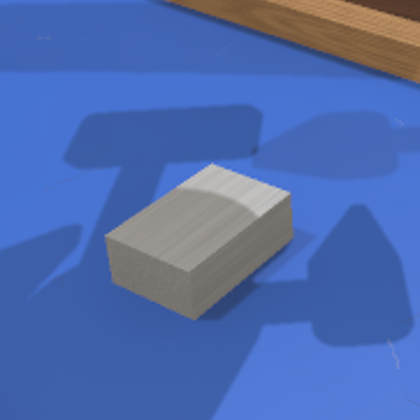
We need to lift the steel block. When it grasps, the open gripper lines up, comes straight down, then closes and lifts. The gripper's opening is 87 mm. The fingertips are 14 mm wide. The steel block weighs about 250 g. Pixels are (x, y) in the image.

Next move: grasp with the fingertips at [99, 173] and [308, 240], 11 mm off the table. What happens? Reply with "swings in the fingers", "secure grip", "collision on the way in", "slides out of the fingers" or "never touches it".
secure grip
